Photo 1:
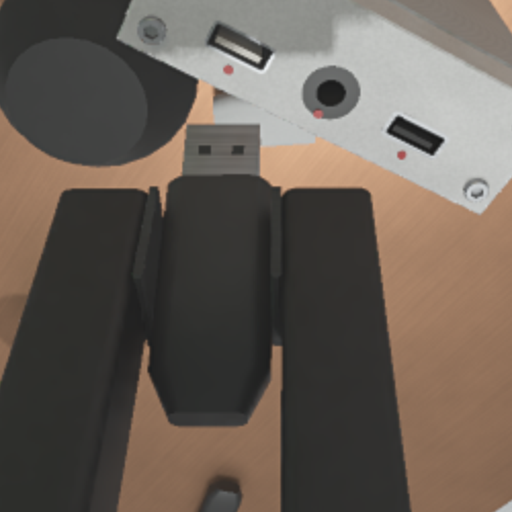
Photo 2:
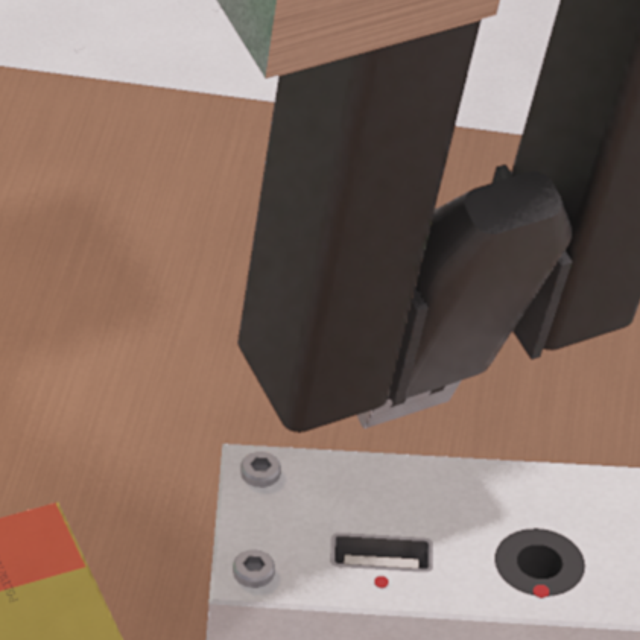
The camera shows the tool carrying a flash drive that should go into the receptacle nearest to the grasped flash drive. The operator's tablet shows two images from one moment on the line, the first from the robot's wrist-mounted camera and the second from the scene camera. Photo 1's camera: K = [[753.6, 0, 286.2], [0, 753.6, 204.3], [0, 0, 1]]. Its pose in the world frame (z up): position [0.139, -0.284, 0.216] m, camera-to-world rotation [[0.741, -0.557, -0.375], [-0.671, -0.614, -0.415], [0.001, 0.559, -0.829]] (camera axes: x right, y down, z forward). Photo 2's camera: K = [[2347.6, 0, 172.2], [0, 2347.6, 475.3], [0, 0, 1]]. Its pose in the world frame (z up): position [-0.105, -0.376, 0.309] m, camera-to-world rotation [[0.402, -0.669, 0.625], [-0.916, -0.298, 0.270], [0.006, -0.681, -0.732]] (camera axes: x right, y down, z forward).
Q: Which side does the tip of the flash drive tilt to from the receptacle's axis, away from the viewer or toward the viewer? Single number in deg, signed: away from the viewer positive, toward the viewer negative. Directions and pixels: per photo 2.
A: 18
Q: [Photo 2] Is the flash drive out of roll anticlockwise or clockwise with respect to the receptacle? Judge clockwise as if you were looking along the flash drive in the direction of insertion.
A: anticlockwise
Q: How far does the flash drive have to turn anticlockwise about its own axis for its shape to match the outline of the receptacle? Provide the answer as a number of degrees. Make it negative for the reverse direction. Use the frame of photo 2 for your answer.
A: -29
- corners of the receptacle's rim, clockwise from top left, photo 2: (335, 535), (429, 541), (429, 569), (334, 563)
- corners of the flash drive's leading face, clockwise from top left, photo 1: (186, 122), (259, 122), (260, 140), (189, 140)
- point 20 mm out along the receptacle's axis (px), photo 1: (234, 91)
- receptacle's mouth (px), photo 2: (381, 552)
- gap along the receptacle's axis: 31.0 mm
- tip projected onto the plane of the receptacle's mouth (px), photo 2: (380, 565)
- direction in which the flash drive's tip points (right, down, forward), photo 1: [0.00, -0.82, 0.57]
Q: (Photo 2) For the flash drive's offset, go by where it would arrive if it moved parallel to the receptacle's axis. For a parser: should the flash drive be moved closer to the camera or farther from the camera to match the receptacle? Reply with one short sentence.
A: It should be moved farther from the camera.
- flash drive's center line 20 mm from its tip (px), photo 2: (441, 325)
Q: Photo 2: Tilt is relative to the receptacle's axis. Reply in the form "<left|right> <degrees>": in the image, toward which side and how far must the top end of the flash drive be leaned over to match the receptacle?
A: left 11
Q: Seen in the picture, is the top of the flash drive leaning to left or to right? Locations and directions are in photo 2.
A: right
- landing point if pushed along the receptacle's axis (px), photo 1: (234, 57)
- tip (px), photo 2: (398, 399)
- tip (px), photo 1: (223, 131)
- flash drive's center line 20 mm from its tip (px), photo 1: (218, 234)
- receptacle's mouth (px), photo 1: (240, 47)
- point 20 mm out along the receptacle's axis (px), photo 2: (393, 448)
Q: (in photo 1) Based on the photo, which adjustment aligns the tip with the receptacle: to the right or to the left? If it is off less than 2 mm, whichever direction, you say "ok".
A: ok
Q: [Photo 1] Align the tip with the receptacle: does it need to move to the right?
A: yes
